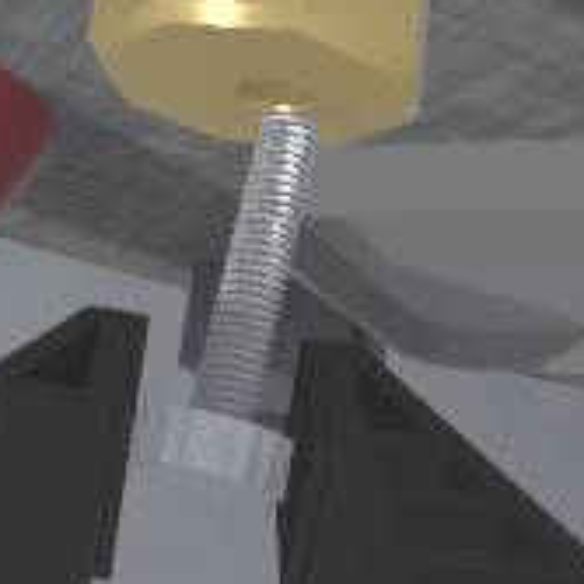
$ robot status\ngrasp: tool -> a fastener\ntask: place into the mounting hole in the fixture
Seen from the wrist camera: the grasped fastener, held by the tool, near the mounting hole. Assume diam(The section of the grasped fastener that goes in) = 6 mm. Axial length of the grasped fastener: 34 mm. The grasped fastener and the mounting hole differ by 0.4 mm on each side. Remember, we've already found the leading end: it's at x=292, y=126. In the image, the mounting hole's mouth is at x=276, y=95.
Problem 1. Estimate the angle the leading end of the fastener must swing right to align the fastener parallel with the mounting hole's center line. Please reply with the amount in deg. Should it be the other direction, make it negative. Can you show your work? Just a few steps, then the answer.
Leading end at x=292, y=126
30 mm back along its center line: x=214, y=437
If it were straight, that would be at x=244, y=444
The difference has a component of 31.3 px left
At about 11.55 px/mm, that's 31.3 / 11.55 = 2.7 mm
Its tail end leans asin(2.7 / 30) = 5° that way, so its leading end points right
=> -5
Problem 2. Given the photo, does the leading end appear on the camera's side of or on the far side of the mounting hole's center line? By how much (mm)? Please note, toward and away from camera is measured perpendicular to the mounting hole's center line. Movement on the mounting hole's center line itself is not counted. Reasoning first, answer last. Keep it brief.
Leading end at x=292, y=126, mounting hole at x=276, y=95
Gap along the axis ≈ 3.0 mm
Pushed straight in, it lands at x=296, y=97
Its miss has a component of 1.7 px towards the camera
Scale that way ≈ 4.04 px/mm
Offset = 1.7 / 4.04 = 0.4 mm
=> Camera's side, 0.4 mm
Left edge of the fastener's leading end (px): x=262, y=119
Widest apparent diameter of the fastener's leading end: 62 px
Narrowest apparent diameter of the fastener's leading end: 23 px
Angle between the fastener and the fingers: 55°
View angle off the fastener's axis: 68°
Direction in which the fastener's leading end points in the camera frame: [0.24, -0.88, 0.42]
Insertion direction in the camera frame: [0.15, -0.90, 0.41]
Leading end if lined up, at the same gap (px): x=271, y=125
